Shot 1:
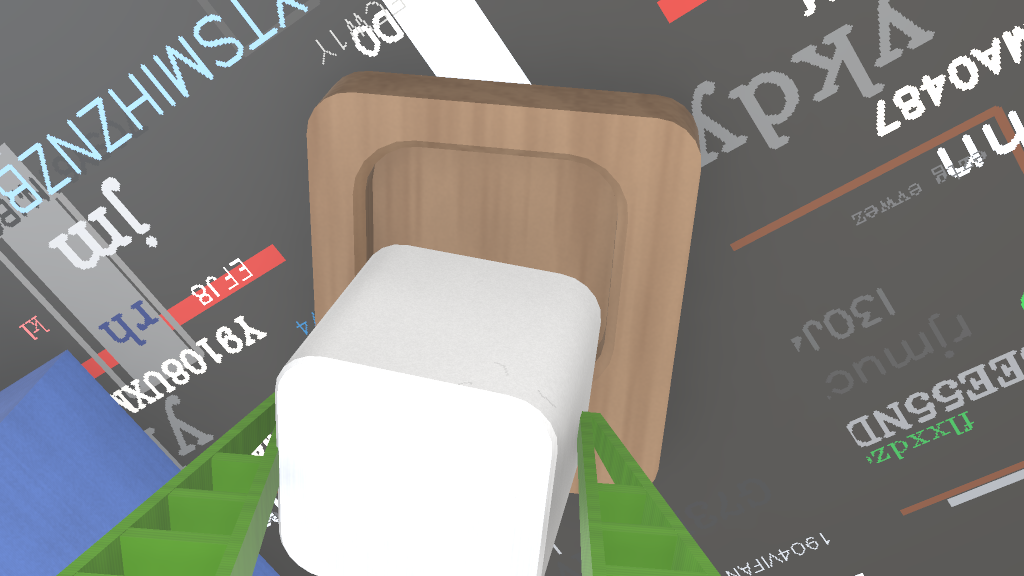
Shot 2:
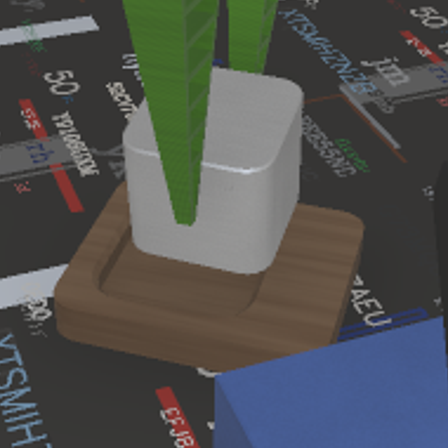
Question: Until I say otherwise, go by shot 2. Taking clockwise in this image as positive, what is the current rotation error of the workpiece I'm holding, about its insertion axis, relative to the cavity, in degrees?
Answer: +2°
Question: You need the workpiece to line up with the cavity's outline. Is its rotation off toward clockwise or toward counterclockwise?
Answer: It's off toward clockwise.
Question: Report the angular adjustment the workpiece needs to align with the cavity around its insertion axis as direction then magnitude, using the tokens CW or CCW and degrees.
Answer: CCW 2
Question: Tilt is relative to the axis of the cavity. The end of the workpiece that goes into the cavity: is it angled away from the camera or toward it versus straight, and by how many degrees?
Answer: Away from the camera, 7°
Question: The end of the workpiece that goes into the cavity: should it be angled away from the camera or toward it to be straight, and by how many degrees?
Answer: Toward the camera, 7°
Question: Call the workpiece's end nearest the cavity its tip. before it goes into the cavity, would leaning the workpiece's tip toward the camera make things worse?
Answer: no
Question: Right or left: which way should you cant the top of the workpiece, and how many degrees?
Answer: Right, 2 degrees
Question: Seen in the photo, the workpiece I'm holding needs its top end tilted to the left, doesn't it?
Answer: No
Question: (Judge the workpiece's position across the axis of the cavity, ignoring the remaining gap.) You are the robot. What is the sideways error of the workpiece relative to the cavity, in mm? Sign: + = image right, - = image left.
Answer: +9.5 mm
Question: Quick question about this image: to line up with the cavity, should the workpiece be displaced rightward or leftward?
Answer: It should be displaced leftward.
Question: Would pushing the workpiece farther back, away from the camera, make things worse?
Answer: No
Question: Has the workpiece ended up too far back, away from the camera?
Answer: No
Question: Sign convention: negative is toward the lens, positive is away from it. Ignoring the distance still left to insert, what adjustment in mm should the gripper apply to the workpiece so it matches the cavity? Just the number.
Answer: 2.0
